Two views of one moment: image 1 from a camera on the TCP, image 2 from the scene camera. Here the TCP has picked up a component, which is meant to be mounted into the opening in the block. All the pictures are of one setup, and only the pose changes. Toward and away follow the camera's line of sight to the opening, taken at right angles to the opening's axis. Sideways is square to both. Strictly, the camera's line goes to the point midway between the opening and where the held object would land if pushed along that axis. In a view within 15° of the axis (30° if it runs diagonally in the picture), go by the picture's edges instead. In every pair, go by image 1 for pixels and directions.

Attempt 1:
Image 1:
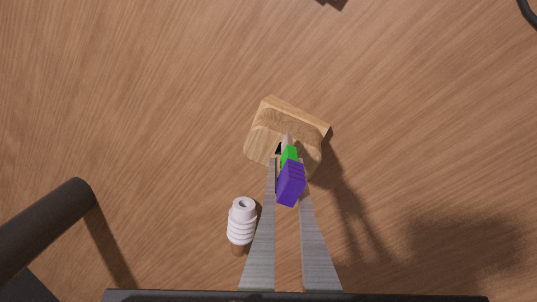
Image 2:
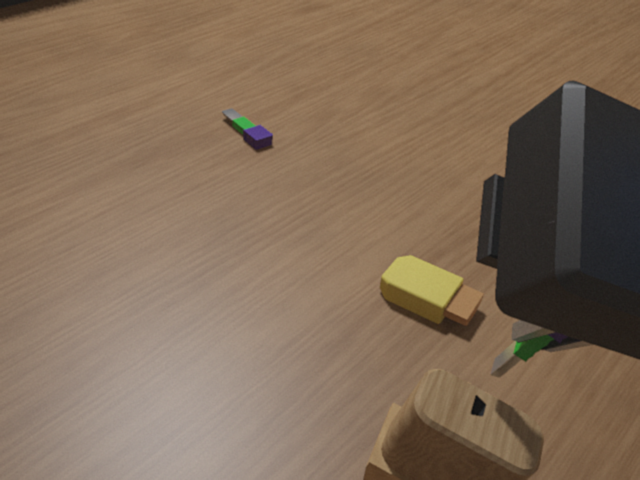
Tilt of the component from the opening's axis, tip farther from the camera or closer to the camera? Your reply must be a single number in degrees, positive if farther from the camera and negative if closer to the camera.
-1
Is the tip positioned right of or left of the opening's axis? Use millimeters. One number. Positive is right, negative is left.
+3
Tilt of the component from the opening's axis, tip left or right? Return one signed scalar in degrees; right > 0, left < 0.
-8
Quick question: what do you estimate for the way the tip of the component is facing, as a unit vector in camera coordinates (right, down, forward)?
[0.03, -0.50, 0.87]

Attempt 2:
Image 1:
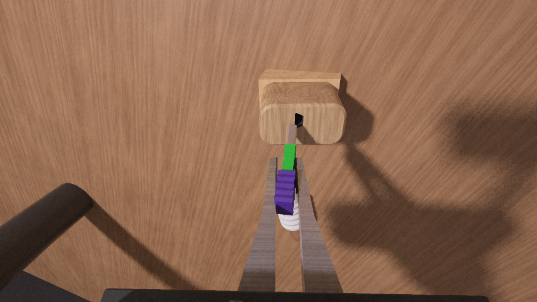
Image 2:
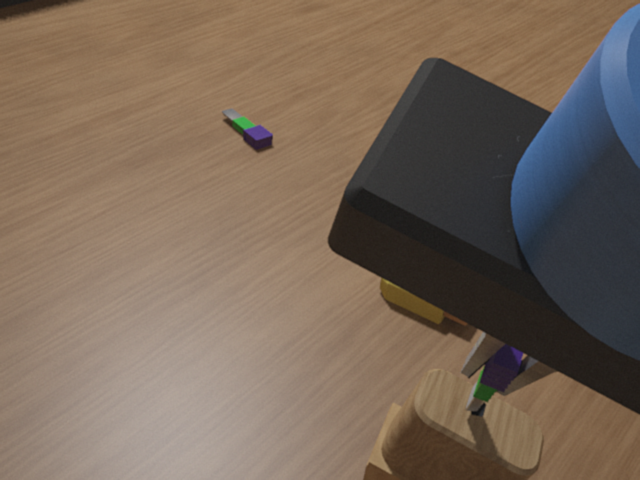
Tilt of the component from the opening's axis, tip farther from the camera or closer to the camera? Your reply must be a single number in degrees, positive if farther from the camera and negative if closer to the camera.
-18
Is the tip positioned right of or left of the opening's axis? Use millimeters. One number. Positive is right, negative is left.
-4
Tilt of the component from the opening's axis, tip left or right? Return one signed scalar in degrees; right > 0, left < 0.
+10
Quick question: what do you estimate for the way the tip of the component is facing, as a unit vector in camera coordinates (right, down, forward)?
[0.15, -0.78, 0.61]

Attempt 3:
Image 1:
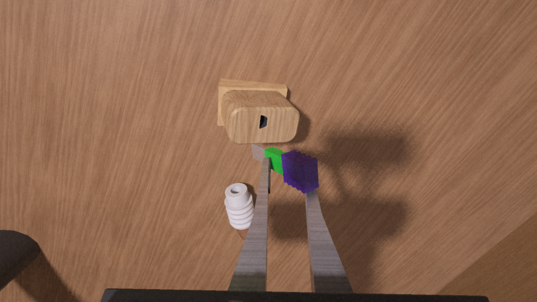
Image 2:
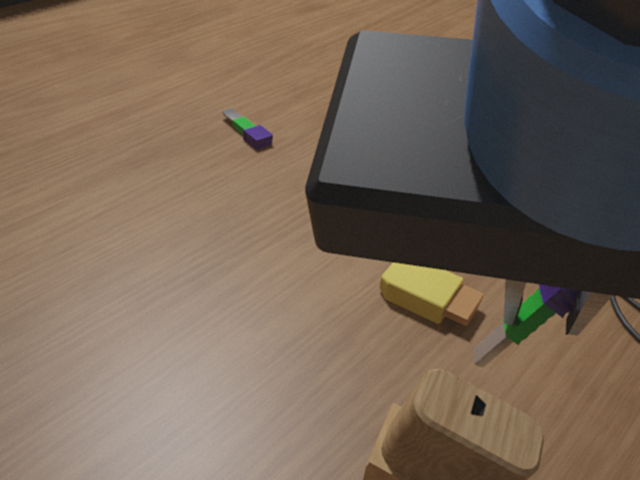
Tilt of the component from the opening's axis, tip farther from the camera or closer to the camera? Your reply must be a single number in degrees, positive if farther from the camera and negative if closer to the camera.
+5
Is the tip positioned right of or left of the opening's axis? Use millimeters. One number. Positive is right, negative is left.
-13
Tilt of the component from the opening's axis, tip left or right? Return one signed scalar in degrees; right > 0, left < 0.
-21
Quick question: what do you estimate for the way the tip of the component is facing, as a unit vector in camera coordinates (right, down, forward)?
[-0.54, -0.22, 0.81]

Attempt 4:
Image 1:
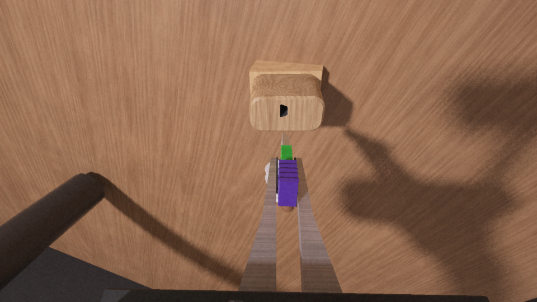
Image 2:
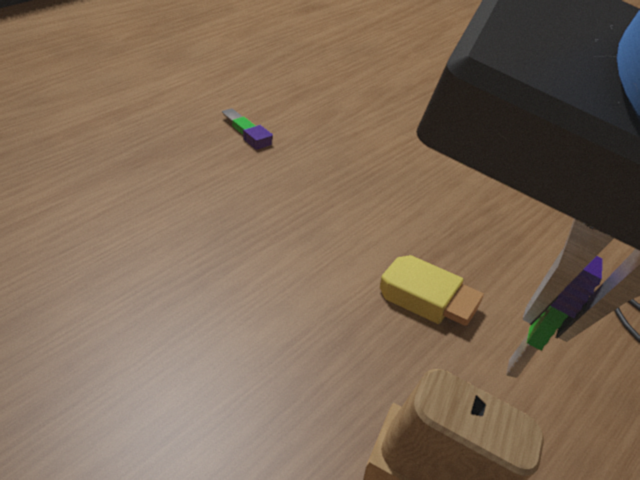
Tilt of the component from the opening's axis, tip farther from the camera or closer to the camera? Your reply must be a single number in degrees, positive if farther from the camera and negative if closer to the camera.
+9
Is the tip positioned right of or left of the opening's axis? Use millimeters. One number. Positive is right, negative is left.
0
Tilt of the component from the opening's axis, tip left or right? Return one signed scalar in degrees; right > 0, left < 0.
0
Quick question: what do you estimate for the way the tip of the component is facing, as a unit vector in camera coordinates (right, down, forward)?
[0.03, -0.50, 0.87]
